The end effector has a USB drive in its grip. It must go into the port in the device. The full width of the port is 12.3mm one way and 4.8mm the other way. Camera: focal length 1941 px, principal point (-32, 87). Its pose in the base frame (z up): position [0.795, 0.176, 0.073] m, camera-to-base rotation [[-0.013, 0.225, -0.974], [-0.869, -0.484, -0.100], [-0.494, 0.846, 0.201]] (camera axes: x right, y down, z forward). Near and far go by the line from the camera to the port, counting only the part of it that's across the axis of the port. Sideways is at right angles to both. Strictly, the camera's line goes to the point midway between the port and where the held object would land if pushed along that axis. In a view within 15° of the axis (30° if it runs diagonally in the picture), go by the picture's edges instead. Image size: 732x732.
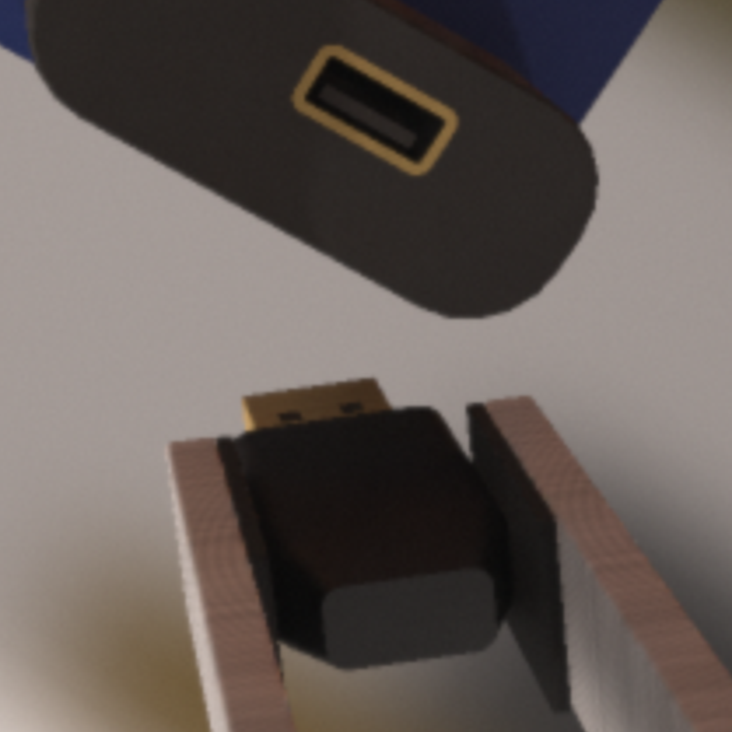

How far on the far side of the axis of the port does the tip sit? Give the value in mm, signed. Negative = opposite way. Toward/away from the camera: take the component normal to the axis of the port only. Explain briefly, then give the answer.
Tip at (310, 408), port at (375, 110)
Gap along the axis ≈ 6.7 mm
Pushed straight in, it lands at (298, 380)
Its miss has a component of 201.9 px further from the camera
Scale that way ≈ 10.48 px/mm
Offset = 201.9 / 10.48 = 19.3 mm
Answer: 19.3
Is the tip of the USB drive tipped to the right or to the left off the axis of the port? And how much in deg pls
1° left
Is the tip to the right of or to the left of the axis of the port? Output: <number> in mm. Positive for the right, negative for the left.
-17.9
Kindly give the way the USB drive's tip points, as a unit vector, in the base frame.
[-1.00, 0.05, -0.01]
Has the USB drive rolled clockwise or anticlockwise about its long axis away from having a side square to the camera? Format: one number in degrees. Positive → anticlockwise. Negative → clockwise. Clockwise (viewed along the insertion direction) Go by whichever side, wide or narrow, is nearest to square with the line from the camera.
-17
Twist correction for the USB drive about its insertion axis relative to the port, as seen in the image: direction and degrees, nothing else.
clockwise 38°
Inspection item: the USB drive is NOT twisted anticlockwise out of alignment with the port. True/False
False
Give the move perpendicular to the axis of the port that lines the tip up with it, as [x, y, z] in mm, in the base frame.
[0.0, 7.6, -25.2]
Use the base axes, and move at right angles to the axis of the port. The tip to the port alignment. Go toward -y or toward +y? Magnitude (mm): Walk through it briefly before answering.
Move to the right ≈ 17.9 mm, along [0.00, -0.50, -0.86]
Move further from the camera ≈ -19.3 mm, along [0.00, -0.86, 0.50]
y: 17.9 × -0.5 + -19.3 × -0.86 = 7.6 mm
Answer: 7.6 mm +y
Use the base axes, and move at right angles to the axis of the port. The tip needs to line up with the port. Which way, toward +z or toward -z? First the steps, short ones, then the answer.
Move to the right ≈ 17.9 mm, along [0.00, -0.50, -0.86]
Move further from the camera ≈ -19.3 mm, along [0.00, -0.86, 0.50]
z: 17.9 × -0.86 + -19.3 × 0.5 = -25.0 mm
Answer: -z
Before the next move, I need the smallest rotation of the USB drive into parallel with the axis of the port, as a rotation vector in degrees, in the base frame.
[0, 1, 3]
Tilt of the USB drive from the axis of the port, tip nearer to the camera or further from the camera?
Nearer
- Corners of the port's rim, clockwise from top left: (330, 53), (448, 120), (418, 166), (301, 99)
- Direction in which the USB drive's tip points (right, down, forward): [-0.03, -0.26, 0.97]
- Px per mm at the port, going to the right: 11.4
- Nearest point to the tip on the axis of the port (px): (390, 128)
